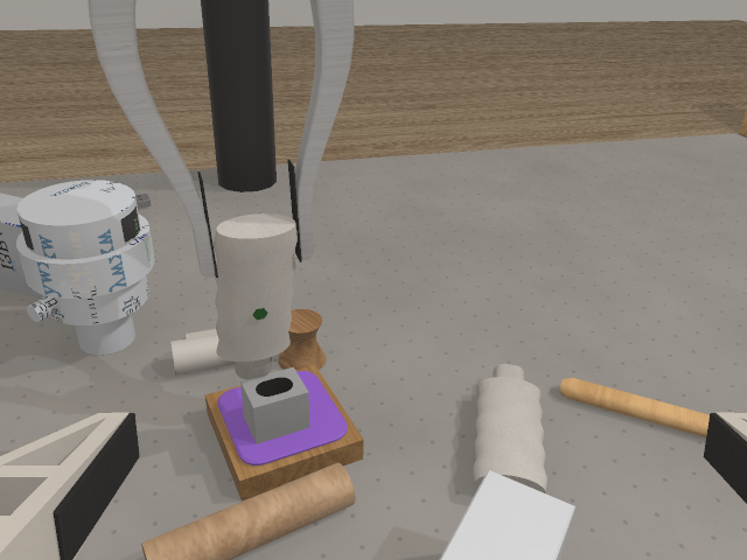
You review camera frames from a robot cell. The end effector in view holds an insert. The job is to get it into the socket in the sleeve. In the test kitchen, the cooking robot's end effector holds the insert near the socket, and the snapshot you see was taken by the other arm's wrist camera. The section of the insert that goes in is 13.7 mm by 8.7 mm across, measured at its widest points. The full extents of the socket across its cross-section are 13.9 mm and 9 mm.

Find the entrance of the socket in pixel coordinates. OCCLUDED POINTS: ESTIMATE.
[274, 386]

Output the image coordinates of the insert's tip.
[253, 369]

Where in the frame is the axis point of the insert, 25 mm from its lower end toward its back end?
[254, 321]

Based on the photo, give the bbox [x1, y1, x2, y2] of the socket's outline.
[255, 377, 292, 396]

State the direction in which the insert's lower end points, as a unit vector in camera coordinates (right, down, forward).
[-0.13, 0.77, 0.63]

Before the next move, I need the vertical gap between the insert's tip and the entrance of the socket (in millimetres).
1.4

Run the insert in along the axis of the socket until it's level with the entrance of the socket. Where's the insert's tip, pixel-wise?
[253, 372]

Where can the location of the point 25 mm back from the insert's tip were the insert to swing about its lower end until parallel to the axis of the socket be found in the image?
[249, 315]

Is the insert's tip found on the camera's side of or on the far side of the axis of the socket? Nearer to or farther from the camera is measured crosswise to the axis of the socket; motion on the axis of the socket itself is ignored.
Far side

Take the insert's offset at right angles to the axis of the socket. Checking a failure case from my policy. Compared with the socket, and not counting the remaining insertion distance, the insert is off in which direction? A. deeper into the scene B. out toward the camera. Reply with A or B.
A

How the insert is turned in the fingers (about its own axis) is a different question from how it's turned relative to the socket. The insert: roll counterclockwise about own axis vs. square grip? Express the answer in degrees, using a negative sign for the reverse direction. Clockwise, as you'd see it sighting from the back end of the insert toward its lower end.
2

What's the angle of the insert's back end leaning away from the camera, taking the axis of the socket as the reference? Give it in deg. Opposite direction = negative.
-9

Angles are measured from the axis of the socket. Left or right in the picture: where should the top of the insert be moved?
Left

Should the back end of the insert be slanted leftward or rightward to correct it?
It should be slanted leftward.
